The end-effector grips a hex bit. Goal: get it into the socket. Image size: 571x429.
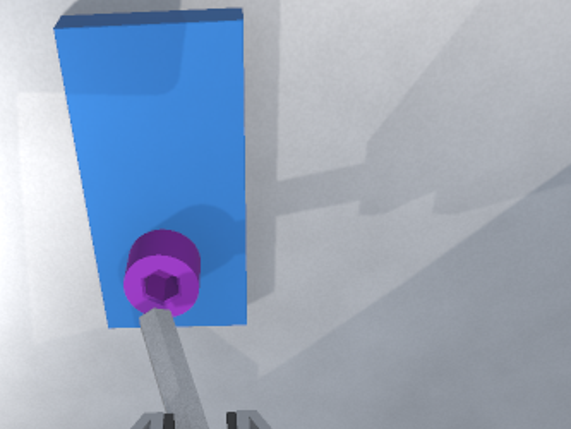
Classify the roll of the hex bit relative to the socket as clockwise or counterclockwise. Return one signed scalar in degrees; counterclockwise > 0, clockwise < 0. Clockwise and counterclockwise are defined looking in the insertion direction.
-1

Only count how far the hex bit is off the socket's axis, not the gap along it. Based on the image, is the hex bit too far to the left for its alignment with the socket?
Yes

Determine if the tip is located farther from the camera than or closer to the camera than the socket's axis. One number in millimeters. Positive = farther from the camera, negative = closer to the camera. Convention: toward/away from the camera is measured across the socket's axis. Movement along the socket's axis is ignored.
4.4

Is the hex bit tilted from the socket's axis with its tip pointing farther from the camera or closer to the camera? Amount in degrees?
Closer, 14°

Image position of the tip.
[154, 317]

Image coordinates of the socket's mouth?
[161, 287]

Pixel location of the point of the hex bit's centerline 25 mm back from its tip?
[183, 408]

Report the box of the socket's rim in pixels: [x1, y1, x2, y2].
[144, 272, 178, 302]

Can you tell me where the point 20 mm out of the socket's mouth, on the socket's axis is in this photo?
[154, 341]

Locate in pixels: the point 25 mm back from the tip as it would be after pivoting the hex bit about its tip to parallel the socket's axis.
[145, 391]

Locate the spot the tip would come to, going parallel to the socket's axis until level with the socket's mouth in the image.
[156, 302]

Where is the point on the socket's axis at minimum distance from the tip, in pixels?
[159, 302]
